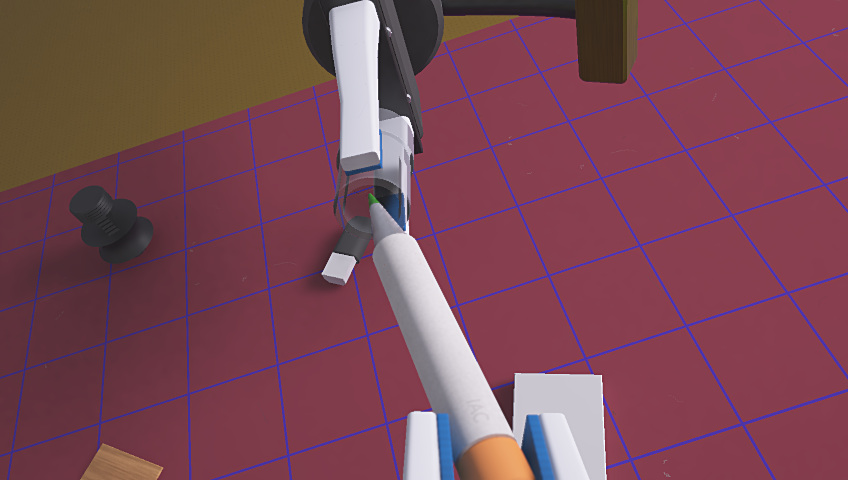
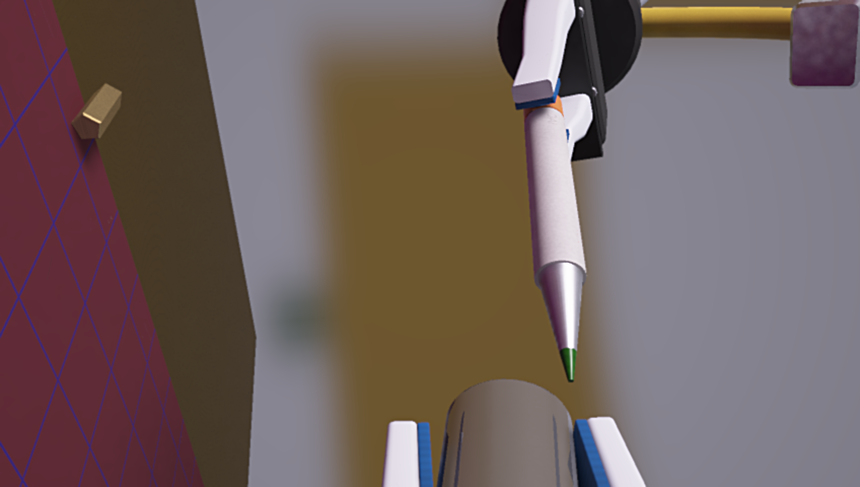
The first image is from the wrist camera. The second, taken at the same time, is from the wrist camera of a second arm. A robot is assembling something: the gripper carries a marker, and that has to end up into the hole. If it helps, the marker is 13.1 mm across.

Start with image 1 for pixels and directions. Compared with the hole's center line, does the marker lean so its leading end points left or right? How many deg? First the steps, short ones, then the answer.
Leading end at (369,195)
50 mm back along its center line: (415,296)
If it were straight, that would be at (361,303)
The difference has a component of 53.6 px right
At about 3.94 px/mm, that's 53.6 / 3.94 = 13.6 mm
Its back end leans asin(13.6 / 50) = 16° that way, so its leading end points left
Final answer: Left, 16°
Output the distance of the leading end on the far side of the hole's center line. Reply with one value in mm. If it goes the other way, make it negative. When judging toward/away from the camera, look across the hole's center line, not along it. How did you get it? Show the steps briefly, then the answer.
Image 1: leading end at (369,195), hole at (371,209)
Image 2: leading end at (570,381), hole at (508,426)
Let g be the gap along the axis, d the offset away from image 1's camera, and s the offset to the right in image 1
s ≈ -1.1 mm
In image 1 it looks -4.5 mm out along the axis: 0.57 g + 0.82 d = -4.5
In image 2 it looks 10.6 mm out along the axis: 0.7 g - 0.21 d + 0.69 s = 10.6
Solving: g = 12.1 mm, d = -13.9 mm
Final answer: -13.9
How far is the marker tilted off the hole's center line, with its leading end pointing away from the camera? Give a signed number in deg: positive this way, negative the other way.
2
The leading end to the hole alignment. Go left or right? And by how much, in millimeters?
Right, 1.1 mm
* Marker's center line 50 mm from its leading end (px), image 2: (554,226)
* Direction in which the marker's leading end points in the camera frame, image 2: [-0.06, 0.70, -0.71]
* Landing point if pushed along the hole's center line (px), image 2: (574,419)
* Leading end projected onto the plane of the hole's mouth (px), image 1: (371,175)
